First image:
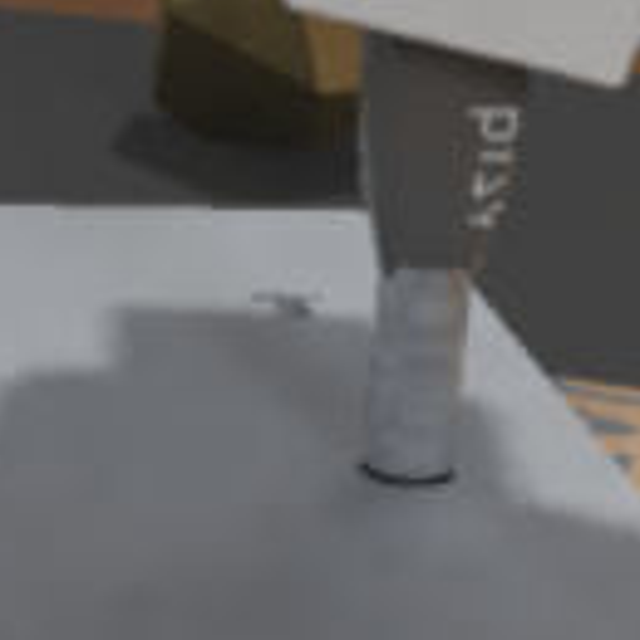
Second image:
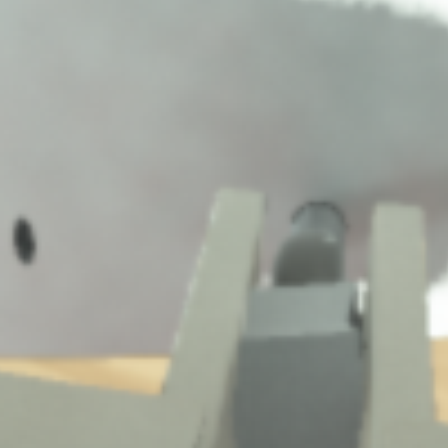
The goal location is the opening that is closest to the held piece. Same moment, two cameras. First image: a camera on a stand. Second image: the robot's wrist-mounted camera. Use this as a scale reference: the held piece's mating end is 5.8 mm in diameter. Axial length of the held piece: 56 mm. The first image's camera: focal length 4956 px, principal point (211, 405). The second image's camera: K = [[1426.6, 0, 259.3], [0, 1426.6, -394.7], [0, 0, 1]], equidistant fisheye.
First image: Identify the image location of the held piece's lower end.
(406, 463)

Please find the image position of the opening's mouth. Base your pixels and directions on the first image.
(406, 470)

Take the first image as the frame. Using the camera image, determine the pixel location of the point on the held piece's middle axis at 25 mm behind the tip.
(444, 80)

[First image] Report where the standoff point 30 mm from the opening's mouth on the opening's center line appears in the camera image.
(451, 8)

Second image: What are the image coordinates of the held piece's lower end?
(318, 228)

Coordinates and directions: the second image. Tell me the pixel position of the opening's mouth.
(318, 227)

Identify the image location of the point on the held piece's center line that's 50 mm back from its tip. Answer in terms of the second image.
(301, 381)

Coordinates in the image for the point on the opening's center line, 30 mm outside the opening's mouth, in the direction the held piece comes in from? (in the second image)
(310, 305)

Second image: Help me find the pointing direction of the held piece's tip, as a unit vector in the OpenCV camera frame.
[0.06, 0.19, 0.98]

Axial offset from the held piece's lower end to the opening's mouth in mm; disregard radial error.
0.5 mm

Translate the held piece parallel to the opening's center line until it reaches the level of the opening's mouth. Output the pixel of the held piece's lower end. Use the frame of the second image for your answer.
(318, 227)

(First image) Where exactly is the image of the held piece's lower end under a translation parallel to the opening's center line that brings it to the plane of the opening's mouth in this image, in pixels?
(406, 470)
